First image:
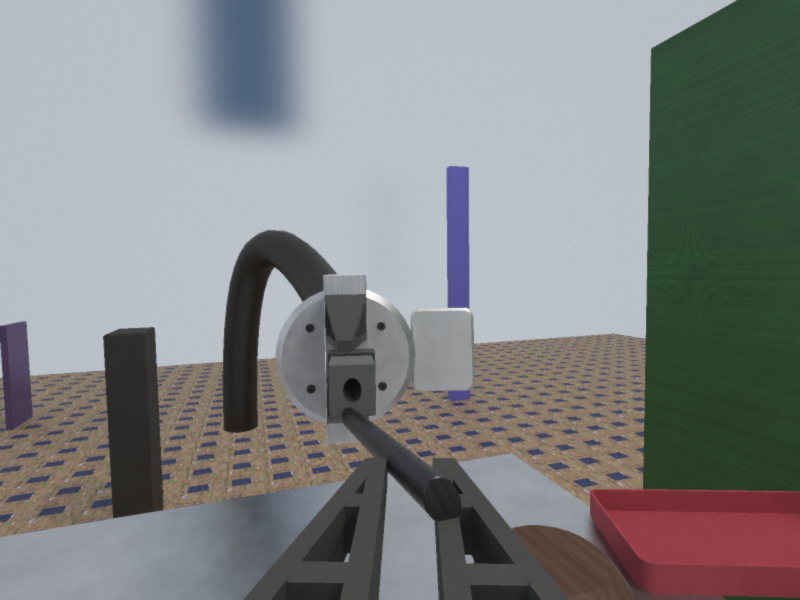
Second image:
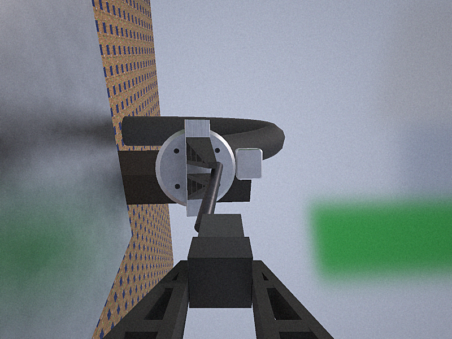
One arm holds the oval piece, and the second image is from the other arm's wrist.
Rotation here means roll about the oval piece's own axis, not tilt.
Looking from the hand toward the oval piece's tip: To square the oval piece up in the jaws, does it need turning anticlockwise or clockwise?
clockwise
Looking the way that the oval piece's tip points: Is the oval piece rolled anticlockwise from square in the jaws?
yes
